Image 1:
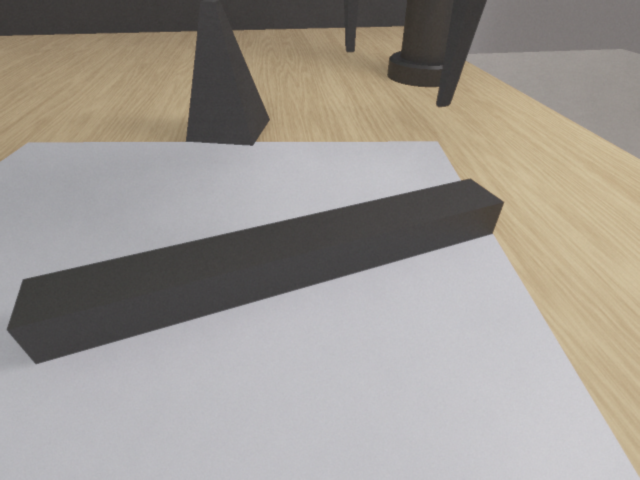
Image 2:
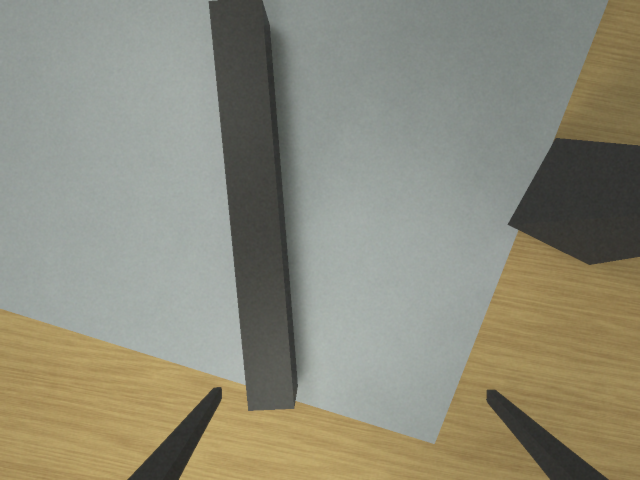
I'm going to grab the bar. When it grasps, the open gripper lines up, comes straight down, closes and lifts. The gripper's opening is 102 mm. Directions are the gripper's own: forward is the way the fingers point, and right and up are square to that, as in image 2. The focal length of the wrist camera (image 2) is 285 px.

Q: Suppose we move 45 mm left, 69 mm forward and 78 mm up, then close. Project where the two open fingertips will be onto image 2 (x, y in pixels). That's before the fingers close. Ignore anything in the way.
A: [185, 199] and [352, 198]

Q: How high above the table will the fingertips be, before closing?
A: 7 mm

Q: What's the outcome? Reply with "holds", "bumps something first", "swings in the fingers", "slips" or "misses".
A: holds
